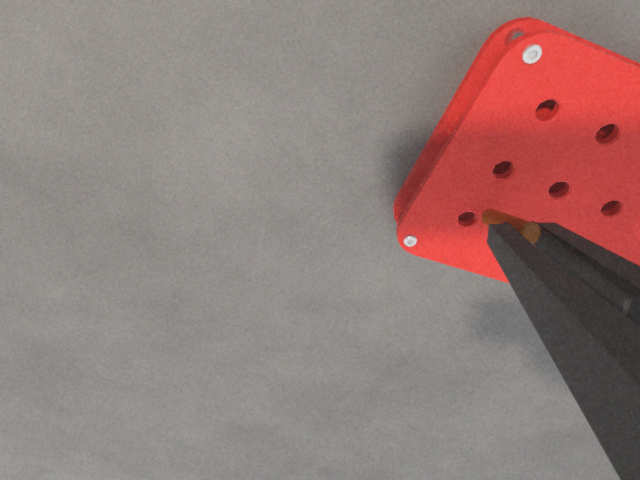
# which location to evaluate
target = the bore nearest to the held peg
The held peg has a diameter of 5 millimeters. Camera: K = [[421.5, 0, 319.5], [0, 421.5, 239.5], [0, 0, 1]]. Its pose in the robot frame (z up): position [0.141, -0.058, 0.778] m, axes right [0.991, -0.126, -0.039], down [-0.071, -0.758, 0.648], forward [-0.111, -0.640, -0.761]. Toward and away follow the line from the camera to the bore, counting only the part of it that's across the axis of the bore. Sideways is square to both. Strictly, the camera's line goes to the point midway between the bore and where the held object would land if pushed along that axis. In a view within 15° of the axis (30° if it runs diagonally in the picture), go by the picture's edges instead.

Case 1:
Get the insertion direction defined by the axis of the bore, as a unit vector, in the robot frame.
[0.00, 0.00, -1.00]
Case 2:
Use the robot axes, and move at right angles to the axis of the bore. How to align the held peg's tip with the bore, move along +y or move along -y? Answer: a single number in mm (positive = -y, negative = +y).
3.1
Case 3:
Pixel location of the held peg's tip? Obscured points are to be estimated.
x=489, y=217
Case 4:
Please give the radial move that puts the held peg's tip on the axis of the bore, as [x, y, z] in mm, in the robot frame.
[-5.2, -3.1, 0.0]
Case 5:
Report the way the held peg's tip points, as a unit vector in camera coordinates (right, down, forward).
[0.05, -0.19, 0.98]
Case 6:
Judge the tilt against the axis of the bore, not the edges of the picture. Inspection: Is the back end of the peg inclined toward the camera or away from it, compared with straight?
The back end is inclined 26.6° toward the camera.
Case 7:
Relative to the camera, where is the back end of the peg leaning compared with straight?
Toward the camera
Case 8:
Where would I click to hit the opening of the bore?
x=467, y=220
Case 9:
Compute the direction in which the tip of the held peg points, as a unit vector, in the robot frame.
[-0.04, -0.49, -0.87]
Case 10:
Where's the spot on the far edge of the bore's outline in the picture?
x=470, y=226
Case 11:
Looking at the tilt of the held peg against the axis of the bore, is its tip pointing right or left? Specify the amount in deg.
left, 13.0°
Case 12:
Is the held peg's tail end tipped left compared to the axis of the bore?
no
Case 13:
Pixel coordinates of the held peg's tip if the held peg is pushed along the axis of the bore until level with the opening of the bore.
x=486, y=210
